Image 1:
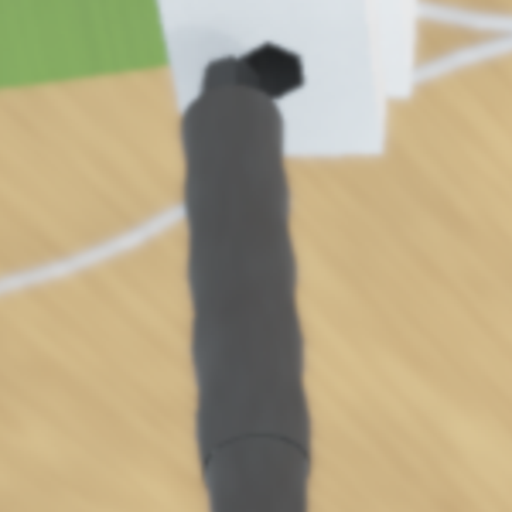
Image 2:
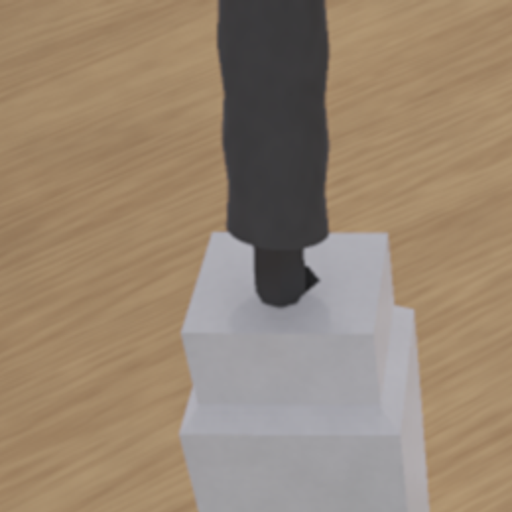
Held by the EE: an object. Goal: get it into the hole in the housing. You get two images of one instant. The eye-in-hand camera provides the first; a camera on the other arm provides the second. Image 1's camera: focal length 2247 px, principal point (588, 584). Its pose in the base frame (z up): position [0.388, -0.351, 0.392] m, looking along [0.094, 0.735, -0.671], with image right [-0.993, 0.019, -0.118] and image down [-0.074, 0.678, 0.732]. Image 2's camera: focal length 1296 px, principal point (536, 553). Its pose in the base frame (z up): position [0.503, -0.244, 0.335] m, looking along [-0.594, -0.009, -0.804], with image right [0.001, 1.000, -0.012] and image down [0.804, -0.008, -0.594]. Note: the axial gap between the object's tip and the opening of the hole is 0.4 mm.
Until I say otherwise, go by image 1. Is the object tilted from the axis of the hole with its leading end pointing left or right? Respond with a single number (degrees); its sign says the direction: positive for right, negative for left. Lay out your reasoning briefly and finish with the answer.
Leading end at (227, 71)
30 mm back along its center line: (251, 406)
If it were straight, that would be at (179, 376)
The difference has a component of 76.4 px right
At about 17.2 px/mm, that's 76.4 / 17.2 = 4.4 mm
Its tail end leans asin(4.4 / 30) = 8° that way, so its leading end points left
Answer: -8
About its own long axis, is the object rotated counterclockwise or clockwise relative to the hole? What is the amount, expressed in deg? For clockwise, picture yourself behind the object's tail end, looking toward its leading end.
Clockwise, 18°
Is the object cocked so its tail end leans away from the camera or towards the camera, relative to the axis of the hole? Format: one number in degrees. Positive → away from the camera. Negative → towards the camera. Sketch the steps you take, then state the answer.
If it were straight, the object would be seen about 36° from end-on
It's seen about 40° from end-on
Its tail end leans 40 - 36 = 4° away from the camera, so its leading end points towards the camera
Answer: +4
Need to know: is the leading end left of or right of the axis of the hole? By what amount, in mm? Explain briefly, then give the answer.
Leading end at (227, 71), hole at (272, 71)
Gap along the axis ≈ 0.4 mm
Pushed straight in, it lands at (228, 68)
Its miss has a component of 44.2 px left
Scale that way ≈ 15.06 px/mm
Offset = 44.2 / 15.06 = 2.9 mm
Answer: Left, 2.9 mm
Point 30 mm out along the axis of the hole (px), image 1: (230, 374)
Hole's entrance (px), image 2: (289, 280)
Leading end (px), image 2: (279, 299)
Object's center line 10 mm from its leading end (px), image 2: (276, 172)
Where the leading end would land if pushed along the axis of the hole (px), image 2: (280, 303)
